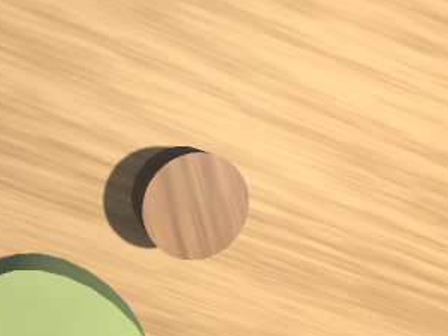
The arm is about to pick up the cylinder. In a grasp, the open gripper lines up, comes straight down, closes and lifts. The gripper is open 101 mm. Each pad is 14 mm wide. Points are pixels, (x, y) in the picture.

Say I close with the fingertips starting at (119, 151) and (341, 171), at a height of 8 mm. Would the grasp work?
No.
